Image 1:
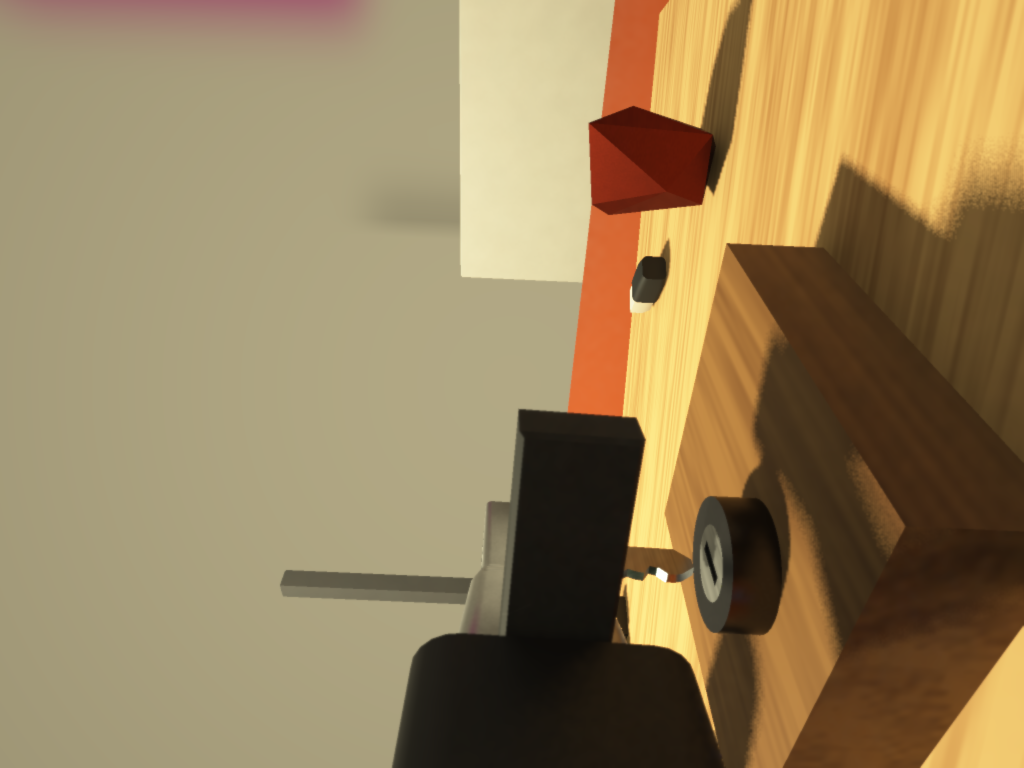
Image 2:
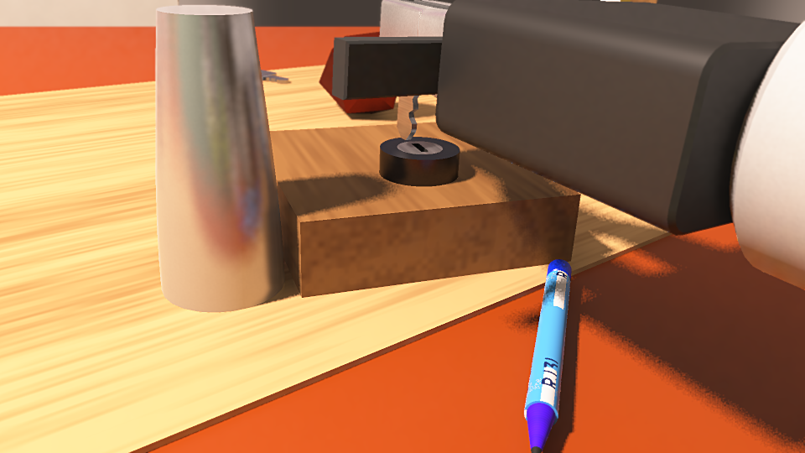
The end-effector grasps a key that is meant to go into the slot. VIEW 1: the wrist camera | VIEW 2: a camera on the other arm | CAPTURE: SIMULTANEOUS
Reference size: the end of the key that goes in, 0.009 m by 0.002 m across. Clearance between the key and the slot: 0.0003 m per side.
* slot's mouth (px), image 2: [419, 147]
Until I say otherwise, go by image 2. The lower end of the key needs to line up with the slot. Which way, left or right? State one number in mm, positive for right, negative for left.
4.7
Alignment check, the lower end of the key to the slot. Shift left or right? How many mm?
4.7 mm right
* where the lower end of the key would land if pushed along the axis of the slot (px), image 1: [704, 567]
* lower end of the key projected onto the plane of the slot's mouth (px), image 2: [405, 146]
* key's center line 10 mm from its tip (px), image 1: [643, 563]
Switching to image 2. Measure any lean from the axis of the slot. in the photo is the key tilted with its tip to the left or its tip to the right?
left
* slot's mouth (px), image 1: [710, 562]
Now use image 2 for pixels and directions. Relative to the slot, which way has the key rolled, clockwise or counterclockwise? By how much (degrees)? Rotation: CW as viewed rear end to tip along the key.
12° counterclockwise
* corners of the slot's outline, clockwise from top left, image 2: [411, 143], [418, 143], [429, 151], [421, 152]
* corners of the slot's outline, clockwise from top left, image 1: [706, 540], [717, 577], [715, 586], [704, 549]
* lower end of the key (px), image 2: [405, 138]
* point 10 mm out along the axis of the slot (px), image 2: [421, 117]
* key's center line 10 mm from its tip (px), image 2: [408, 108]
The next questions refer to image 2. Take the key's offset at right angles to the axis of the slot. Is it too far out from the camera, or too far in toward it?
Too far out from the camera, 0.7 mm.
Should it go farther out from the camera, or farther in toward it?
Farther in toward the camera, 0.7 mm.
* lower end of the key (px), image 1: [691, 567]
